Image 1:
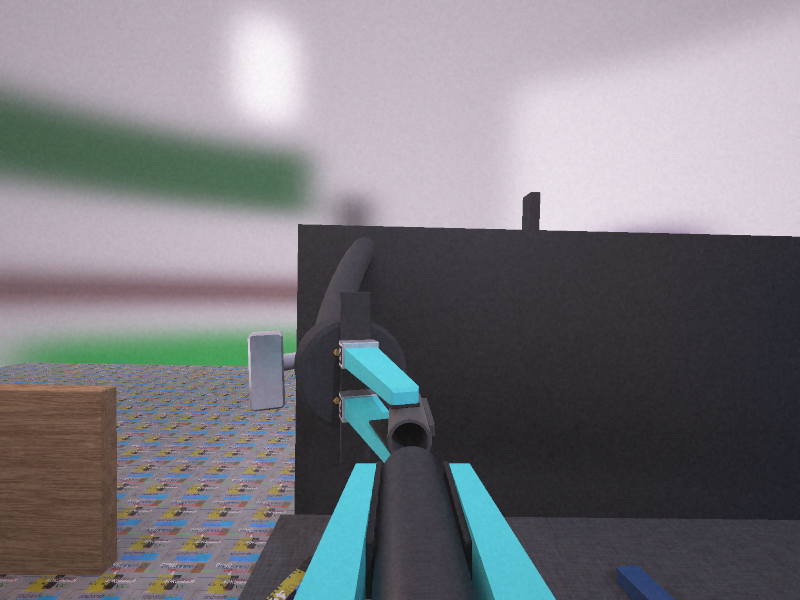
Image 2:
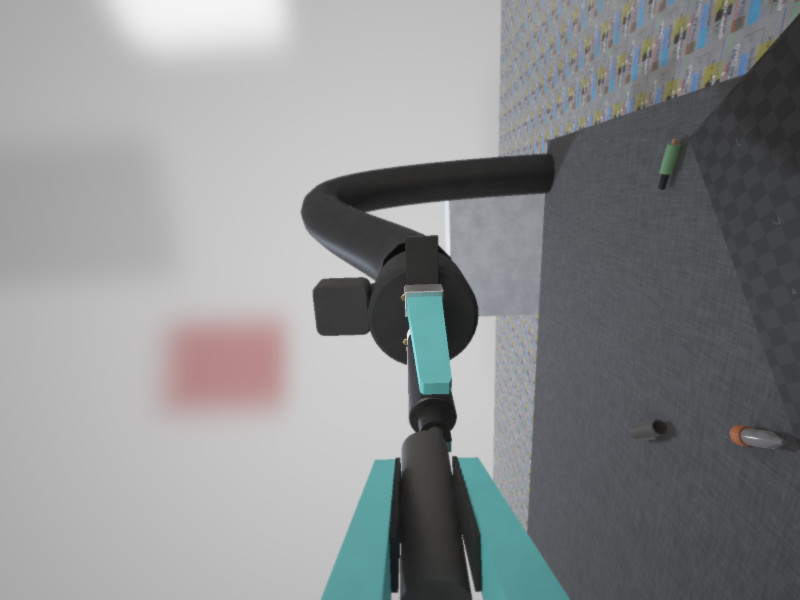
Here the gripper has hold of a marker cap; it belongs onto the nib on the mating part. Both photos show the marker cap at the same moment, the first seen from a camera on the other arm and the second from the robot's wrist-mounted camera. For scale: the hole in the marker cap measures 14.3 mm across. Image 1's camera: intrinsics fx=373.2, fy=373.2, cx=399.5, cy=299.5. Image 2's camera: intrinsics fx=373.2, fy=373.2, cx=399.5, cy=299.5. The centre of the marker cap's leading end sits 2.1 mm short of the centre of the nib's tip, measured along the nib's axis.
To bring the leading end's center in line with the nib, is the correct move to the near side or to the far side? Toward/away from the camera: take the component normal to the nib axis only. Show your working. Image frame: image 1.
Image 1: leading end at (409, 441), nib at (409, 455)
Image 2: leading end at (424, 449), nib at (436, 445)
Let g be the gap along the axis, d the offset away from image 1's camera, and s the offset to the right in image 1
s ≈ 0.5 mm
In image 1 it looks 4.9 mm out along the axis: 0.39 g - 0.92 d = 4.9
In image 2 it looks 1.1 mm out along the axis: 0.63 g + 0.14 d + 0.77 s = 1.1
Solving: g = 2.1 mm, d = -4.4 mm
Final answer: Far side
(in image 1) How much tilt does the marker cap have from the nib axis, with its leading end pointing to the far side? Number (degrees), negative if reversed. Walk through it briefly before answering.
Leading end at (409, 441)
30 mm back along its center line: (407, 416)
If it were straight, that would be at (407, 416)
The difference has a component of 0.0 px to the near side
At about 2.16 px/mm, that's 0.0 / 2.16 = 0.0 mm
Its tail end leans asin(0.0 / 30) = 0° that way
Final answer: 0
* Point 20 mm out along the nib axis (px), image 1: (408, 435)
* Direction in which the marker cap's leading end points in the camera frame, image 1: [0.01, 0.00, -1.00]
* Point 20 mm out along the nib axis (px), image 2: (441, 486)
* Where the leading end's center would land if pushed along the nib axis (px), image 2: (424, 445)
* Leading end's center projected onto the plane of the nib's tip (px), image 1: (409, 443)
